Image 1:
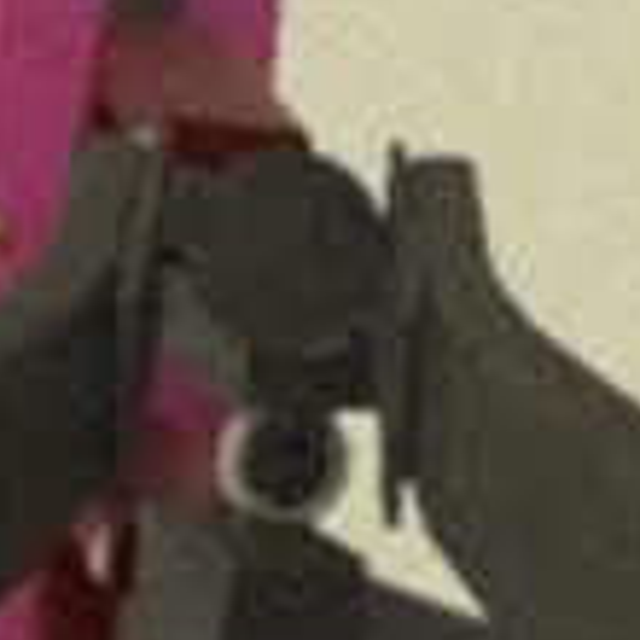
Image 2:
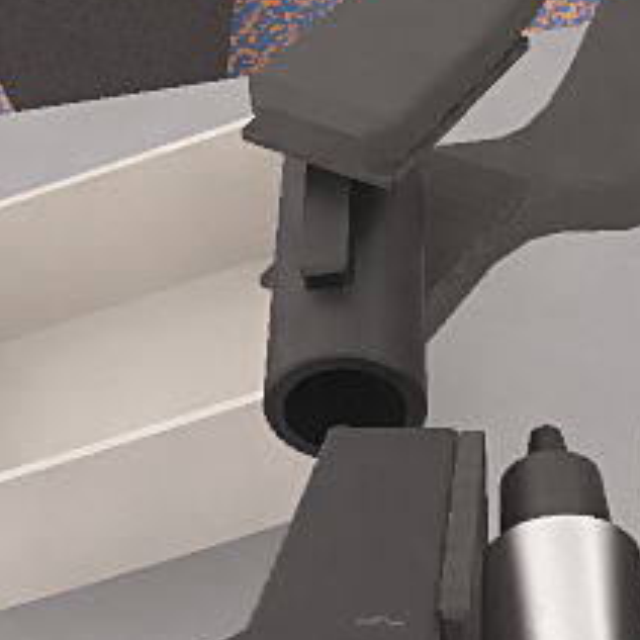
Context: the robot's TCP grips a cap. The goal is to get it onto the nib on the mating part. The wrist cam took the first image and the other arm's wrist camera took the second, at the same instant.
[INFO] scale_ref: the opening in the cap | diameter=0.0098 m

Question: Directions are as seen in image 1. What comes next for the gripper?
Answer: Swing the cap's back end 2.1 degrees to the right, pivoting on its leading end. Shift the cap 1 mm to the left and 16 mm toward the bottom of the picture. Then slide it straight on.
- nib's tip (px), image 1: (289, 468)
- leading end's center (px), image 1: (297, 279)
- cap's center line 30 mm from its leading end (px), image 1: (288, 254)
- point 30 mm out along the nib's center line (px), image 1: (294, 489)
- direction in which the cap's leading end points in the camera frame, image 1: [-0.02, 0.16, 0.99]
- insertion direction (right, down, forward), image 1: [-0.06, 0.16, 0.99]
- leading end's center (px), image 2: (345, 411)
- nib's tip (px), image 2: (545, 436)
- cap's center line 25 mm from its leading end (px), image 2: (350, 208)
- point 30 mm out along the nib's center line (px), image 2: (520, 201)
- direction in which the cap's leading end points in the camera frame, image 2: [0.07, 0.55, -0.83]
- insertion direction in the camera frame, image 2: [0.07, 0.52, -0.85]
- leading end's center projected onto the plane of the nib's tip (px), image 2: (344, 441)
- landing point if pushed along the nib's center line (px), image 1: (296, 281)
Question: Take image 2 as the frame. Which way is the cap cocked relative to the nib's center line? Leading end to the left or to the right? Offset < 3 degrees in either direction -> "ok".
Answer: ok
